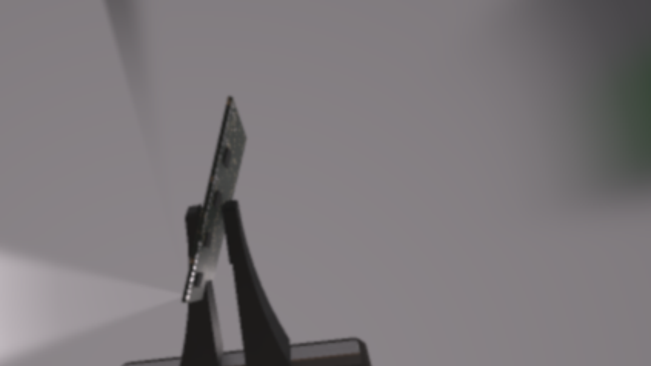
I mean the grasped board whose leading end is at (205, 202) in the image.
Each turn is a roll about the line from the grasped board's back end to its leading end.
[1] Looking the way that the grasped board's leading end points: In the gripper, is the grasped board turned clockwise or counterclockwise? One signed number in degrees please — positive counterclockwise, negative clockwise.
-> 20
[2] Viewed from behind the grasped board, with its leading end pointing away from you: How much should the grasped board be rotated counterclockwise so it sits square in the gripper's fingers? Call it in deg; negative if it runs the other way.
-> -20
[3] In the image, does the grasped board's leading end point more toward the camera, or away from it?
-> toward
